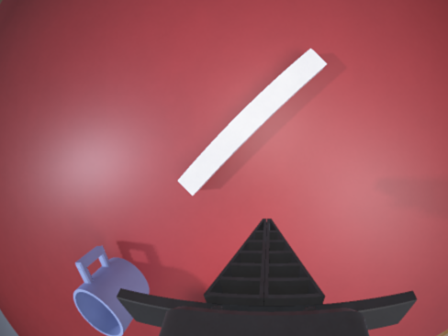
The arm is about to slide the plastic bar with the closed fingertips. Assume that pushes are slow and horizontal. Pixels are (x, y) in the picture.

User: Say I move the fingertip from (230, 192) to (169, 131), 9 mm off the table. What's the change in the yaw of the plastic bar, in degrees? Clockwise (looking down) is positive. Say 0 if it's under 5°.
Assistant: 34
